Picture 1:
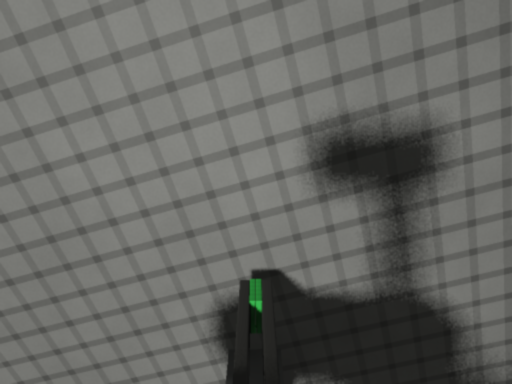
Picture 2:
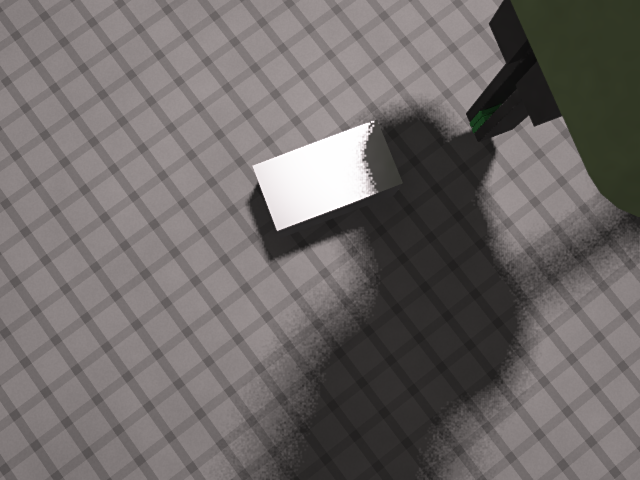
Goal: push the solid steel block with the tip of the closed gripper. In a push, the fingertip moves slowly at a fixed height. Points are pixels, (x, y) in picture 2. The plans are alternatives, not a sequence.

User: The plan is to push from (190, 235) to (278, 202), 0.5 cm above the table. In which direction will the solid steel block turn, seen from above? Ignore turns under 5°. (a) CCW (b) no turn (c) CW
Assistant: b

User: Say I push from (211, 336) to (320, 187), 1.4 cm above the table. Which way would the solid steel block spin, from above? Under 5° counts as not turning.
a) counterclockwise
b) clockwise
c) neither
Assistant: b

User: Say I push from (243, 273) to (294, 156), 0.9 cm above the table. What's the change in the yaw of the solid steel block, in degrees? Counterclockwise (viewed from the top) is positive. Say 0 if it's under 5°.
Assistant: -30

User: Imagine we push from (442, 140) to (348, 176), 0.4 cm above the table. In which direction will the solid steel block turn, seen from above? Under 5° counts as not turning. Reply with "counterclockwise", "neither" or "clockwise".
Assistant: neither

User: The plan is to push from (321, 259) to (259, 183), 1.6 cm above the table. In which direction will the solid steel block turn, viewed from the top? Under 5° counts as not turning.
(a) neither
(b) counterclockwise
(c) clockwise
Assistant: c

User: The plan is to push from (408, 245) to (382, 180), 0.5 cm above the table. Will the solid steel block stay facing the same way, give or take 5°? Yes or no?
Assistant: No

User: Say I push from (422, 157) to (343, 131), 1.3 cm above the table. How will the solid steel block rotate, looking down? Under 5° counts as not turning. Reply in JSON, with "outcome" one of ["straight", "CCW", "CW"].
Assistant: {"outcome": "CCW"}

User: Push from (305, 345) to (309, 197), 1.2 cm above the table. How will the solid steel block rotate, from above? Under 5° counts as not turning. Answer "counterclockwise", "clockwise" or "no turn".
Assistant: clockwise

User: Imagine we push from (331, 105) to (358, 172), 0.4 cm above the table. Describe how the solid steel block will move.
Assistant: It slides, and turns clockwise by about 35° (seen from above).

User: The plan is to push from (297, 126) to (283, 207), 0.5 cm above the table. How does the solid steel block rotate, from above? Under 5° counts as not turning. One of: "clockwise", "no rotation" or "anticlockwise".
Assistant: anticlockwise

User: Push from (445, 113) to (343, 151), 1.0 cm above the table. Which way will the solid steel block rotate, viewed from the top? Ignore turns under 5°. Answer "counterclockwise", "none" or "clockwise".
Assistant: counterclockwise

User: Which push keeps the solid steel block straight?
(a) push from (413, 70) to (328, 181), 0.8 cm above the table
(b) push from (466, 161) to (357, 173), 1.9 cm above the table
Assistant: (b)
